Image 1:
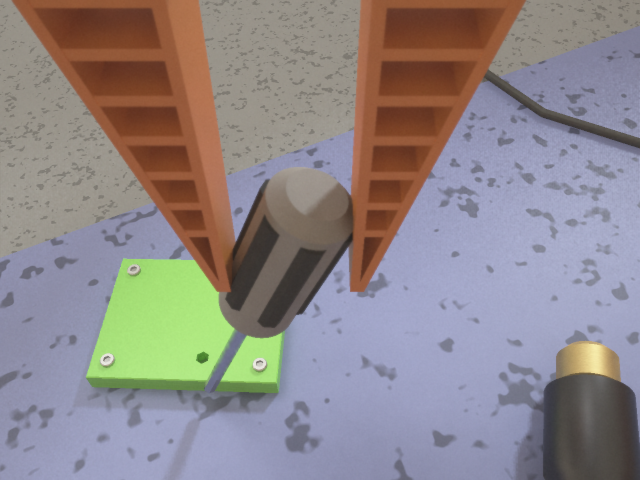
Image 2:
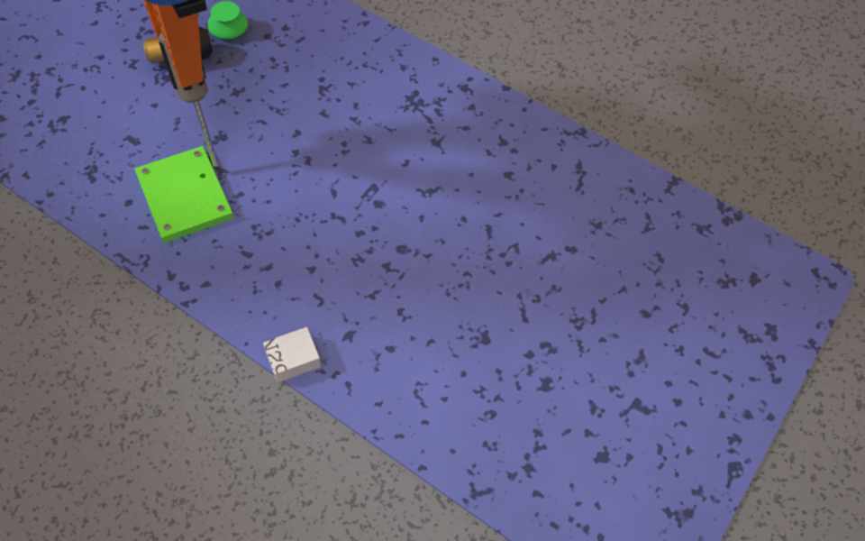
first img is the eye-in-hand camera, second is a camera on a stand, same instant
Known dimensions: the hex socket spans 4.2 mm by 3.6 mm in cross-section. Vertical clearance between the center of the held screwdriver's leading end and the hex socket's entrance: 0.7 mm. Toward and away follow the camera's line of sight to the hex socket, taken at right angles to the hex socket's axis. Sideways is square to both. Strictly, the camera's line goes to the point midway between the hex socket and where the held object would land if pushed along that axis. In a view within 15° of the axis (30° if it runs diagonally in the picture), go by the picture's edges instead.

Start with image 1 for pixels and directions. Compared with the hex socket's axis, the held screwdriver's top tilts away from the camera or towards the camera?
towards
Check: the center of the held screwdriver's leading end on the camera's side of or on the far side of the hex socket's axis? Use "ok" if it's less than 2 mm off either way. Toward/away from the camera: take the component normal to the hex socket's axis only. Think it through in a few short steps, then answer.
Image 1: leading end at (209, 388), hex socket at (202, 357)
Image 2: leading end at (216, 165), hex socket at (202, 175)
Let g be the gap along the axis, d the offset away from image 1's camera, and s the offset to the right in image 1
s ≈ -1.2 mm
In image 1 it looks -8.9 mm out along the axis: 0.52 g + 0.85 d + 0.01 s = -8.9
In image 2 it looks 4.2 mm out along the axis: 0.63 g - 0.42 d + 0.66 s = 4.2
Solving: g = 0.7 mm, d = -10.9 mm
Answer: camera's side
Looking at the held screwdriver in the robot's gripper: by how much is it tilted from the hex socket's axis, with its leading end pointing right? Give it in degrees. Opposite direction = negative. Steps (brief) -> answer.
Leading end at (209, 388)
50 mm back along its center line: (256, 303)
If it were straight, that would be at (171, 289)
The difference has a component of 74.0 px right
At about 4.38 px/mm, that's 74.0 / 4.38 = 16.9 mm
Its top leans asin(16.9 / 50) = 20° that way, so its leading end points left
Answer: -20
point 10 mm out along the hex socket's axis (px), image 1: (196, 340)
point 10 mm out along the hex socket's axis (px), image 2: (199, 166)
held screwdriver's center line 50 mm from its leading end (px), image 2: (193, 94)
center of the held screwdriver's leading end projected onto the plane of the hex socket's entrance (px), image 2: (216, 166)
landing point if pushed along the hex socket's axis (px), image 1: (209, 389)
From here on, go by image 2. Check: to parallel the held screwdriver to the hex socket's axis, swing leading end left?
yes
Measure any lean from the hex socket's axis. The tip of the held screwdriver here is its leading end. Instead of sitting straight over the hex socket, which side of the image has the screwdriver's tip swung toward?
Right
